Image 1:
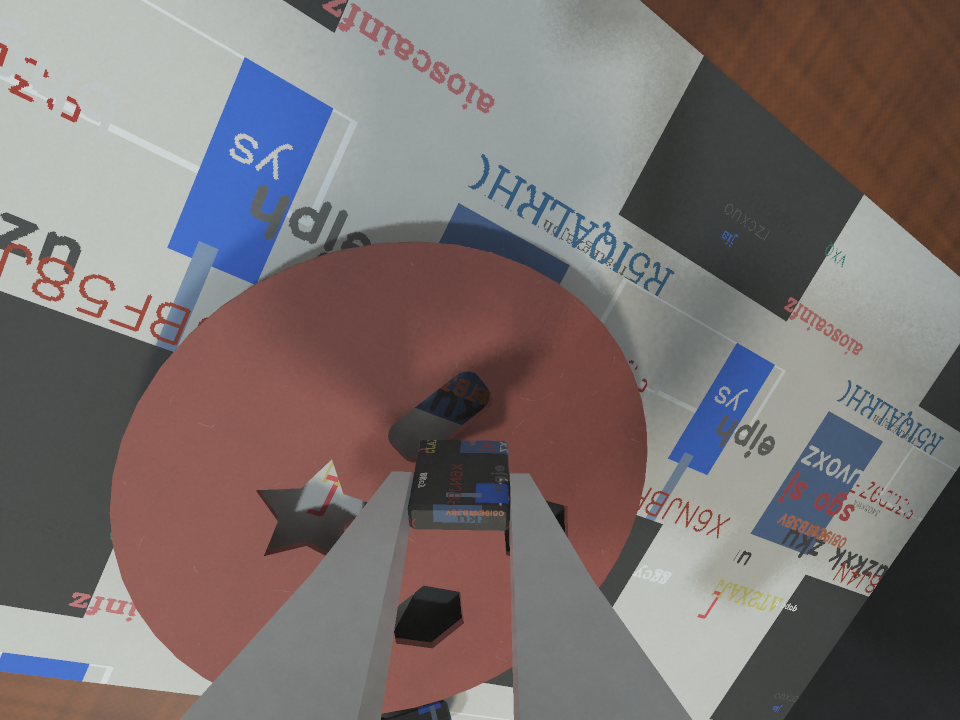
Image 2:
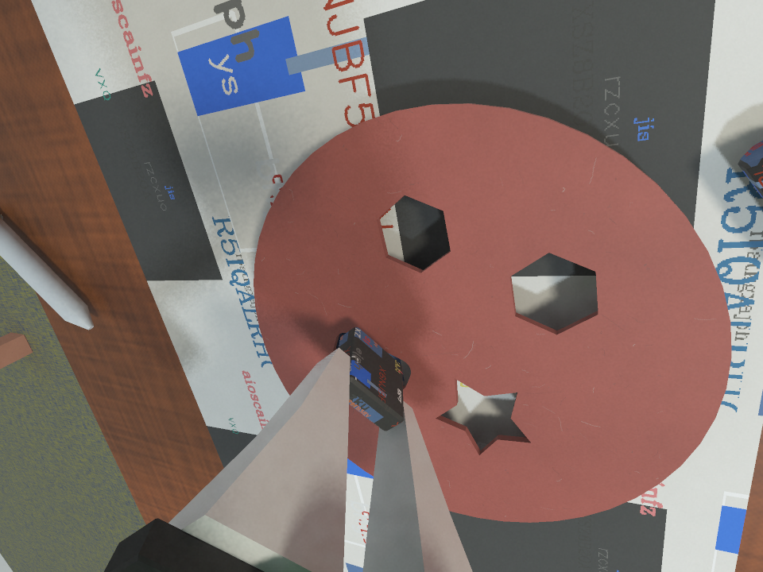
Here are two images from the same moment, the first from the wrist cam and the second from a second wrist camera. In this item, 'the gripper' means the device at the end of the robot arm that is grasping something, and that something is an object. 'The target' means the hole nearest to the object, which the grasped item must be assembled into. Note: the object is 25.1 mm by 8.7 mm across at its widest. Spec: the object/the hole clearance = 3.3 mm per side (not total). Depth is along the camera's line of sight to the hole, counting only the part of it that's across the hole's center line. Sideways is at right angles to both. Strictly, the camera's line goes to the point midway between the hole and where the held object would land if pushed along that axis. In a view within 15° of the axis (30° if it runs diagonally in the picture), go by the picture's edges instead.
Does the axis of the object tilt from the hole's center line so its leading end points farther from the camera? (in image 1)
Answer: No
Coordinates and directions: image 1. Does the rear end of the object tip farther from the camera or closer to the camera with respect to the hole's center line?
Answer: Farther
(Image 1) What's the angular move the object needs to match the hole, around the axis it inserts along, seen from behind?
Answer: 33 degrees counterclockwise
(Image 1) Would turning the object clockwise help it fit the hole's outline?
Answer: No.
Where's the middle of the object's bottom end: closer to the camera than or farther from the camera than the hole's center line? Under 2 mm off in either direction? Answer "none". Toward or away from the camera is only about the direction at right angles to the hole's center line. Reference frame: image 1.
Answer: Farther
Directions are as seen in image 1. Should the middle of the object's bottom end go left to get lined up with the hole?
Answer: Yes
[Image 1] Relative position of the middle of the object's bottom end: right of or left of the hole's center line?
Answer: Right
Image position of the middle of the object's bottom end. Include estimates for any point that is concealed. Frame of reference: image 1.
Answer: [463, 449]
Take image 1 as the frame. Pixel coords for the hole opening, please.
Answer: [441, 417]
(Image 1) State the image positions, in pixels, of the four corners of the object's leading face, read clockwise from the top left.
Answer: [423, 440], [504, 441], [504, 459], [424, 458]
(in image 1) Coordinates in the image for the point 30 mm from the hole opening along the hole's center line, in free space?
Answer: [468, 468]
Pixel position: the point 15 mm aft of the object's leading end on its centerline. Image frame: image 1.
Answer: [461, 487]
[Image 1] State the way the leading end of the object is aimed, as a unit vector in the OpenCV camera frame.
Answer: [0.02, -0.52, 0.85]
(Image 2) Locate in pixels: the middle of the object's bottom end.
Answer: [372, 351]
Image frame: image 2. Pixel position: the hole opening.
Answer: [370, 361]
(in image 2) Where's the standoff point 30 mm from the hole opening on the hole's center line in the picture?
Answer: [333, 413]
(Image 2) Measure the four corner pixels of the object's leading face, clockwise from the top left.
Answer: [342, 337], [356, 327], [400, 365], [386, 374]
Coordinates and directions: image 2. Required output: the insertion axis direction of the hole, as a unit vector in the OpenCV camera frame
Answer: [0.38, -0.41, 0.83]
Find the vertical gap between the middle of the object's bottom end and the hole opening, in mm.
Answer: 5.7
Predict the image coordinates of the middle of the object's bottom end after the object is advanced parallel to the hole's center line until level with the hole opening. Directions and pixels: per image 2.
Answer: [378, 343]
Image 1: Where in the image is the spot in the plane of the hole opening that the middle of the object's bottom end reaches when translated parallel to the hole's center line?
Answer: [459, 440]
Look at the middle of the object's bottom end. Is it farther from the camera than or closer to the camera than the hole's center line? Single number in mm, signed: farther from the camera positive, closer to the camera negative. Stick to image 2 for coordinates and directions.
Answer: -9.6
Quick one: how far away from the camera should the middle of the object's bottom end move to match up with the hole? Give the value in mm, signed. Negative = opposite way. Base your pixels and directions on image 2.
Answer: 9.6
